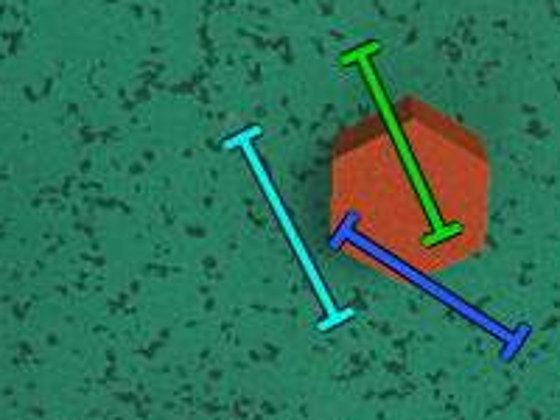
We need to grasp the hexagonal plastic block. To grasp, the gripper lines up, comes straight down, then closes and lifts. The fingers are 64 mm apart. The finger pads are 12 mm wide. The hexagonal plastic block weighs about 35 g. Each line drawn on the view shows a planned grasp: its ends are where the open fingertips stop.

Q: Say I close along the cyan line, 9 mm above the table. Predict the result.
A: The fingers miss it, and close on air.
